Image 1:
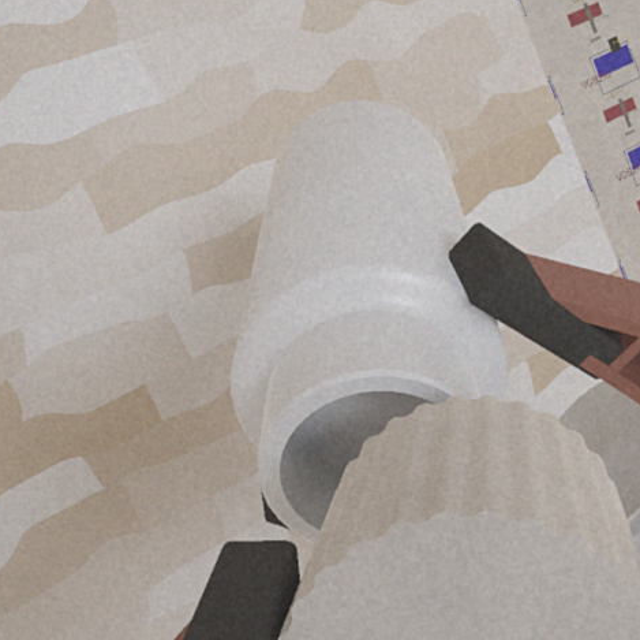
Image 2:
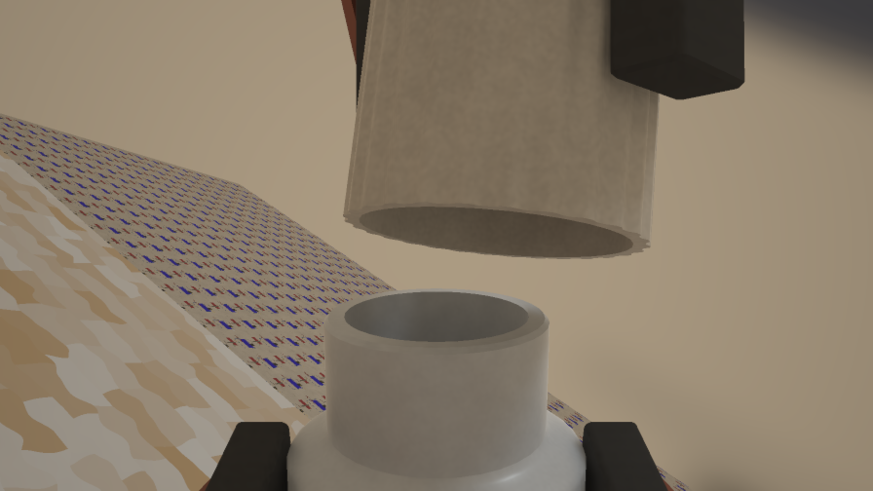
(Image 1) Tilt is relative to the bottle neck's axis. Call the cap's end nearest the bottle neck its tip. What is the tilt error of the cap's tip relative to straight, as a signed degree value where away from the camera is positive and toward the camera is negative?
+16.4°
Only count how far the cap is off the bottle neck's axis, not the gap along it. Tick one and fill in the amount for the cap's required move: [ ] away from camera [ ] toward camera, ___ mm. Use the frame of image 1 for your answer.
Toward camera, 2.1 mm
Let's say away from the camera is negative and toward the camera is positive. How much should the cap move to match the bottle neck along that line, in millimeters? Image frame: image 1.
+2.1 mm
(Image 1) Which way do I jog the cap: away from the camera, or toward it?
toward
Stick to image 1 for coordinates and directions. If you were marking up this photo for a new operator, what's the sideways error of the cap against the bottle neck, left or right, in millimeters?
Right, 11.8 mm
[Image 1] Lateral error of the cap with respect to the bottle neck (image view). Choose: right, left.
Right
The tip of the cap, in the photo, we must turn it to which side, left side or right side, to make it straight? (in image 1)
left
